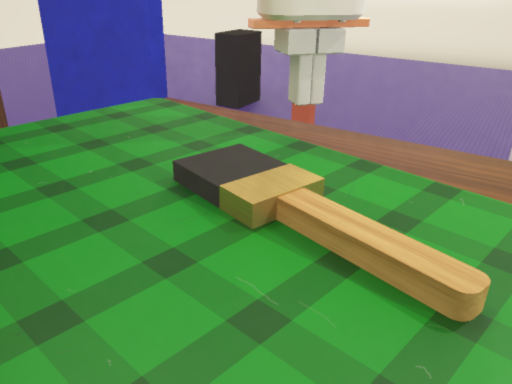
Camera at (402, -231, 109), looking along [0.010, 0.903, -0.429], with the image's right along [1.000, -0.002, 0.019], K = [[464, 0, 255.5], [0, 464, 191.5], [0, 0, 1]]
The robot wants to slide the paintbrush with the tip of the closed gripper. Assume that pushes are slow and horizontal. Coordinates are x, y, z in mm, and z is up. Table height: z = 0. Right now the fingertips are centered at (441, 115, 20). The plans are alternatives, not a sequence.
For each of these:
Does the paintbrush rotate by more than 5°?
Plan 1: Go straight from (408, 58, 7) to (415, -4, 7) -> Yes.
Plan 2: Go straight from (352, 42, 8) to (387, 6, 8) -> No.
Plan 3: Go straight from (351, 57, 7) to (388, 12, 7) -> No.
